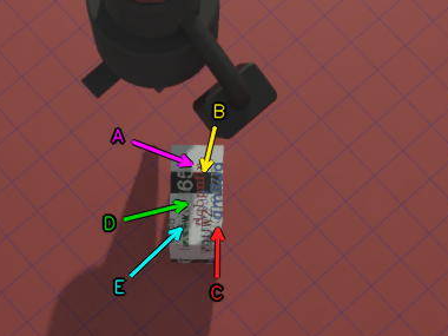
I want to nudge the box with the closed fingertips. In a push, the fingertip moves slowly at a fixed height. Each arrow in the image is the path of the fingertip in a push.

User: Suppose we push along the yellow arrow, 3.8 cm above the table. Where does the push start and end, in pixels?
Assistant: From (214, 127) to (204, 170)

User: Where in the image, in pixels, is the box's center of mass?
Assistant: (196, 206)

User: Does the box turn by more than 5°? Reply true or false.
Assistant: false
